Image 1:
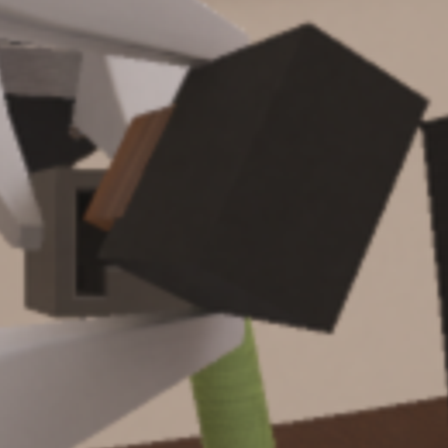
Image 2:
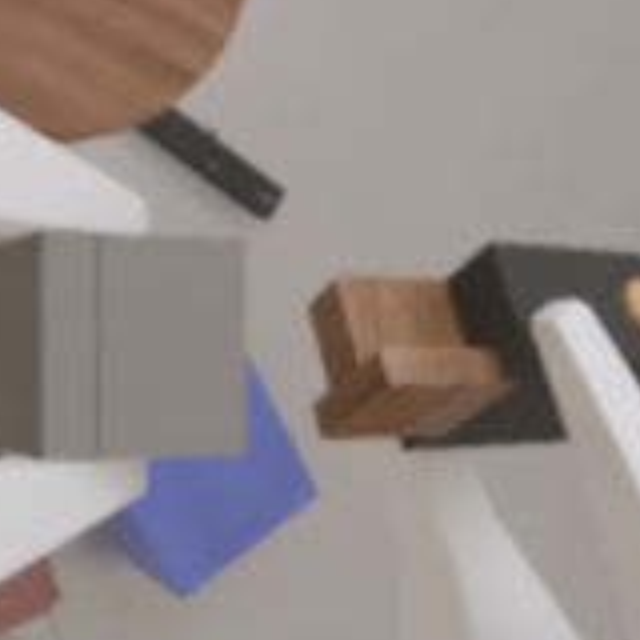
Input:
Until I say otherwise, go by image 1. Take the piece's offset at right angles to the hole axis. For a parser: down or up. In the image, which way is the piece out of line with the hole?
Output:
up
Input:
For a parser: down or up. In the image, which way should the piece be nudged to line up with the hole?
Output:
down
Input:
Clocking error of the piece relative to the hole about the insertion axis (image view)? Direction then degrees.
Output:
CW 26 deg
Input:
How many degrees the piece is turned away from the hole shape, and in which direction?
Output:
26° clockwise
